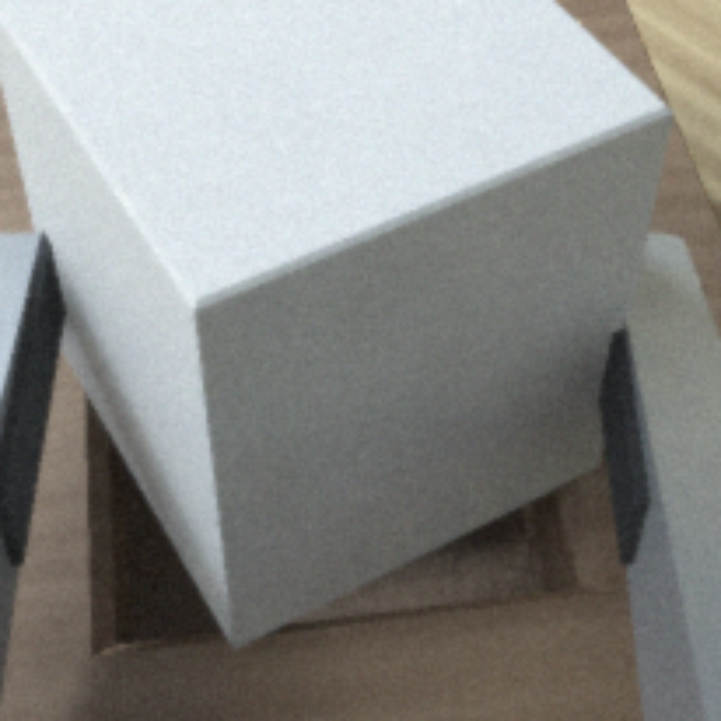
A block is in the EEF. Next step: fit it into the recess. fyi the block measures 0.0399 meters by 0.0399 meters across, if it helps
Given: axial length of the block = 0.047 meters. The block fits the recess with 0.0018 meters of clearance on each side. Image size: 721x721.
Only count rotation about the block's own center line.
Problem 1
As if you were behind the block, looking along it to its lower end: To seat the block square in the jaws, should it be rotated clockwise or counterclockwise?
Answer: Clockwise
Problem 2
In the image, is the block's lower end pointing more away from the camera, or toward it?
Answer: Away
